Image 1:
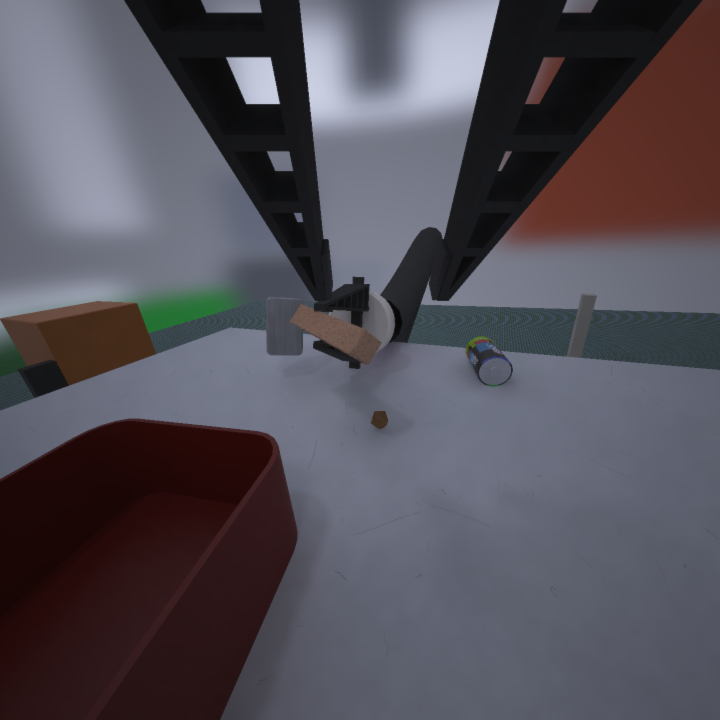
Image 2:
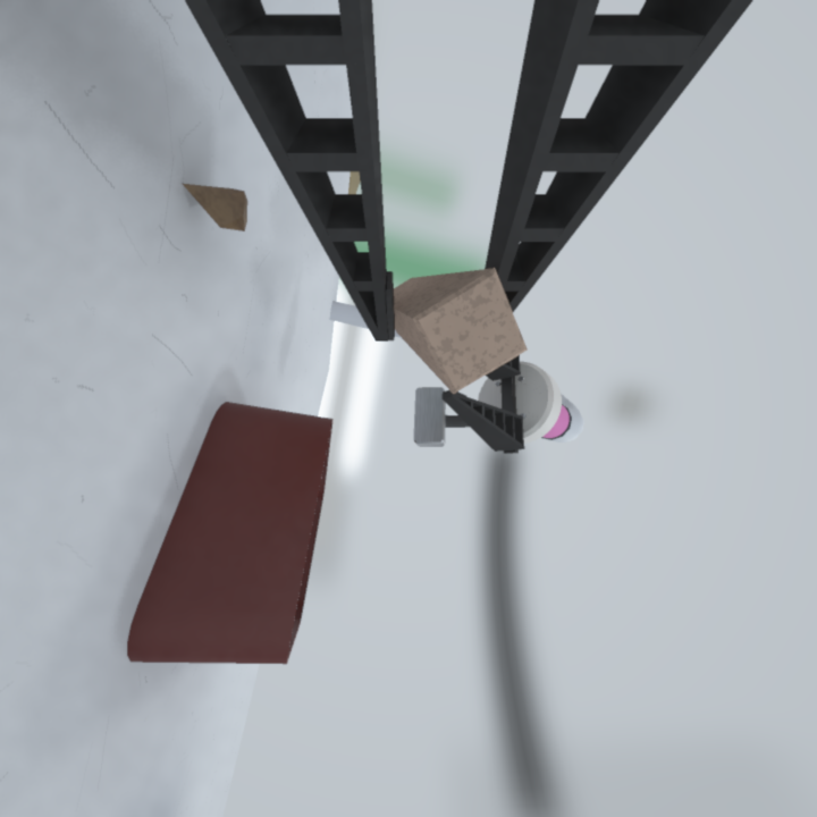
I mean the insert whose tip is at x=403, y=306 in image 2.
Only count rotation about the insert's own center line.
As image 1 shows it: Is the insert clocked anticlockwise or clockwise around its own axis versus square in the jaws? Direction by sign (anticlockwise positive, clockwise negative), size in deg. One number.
-29.6
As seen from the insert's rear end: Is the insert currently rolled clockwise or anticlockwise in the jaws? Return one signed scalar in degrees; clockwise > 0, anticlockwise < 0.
-29.6
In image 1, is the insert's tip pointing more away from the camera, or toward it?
Toward
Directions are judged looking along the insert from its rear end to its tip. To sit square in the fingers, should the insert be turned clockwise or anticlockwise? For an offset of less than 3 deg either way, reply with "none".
Clockwise
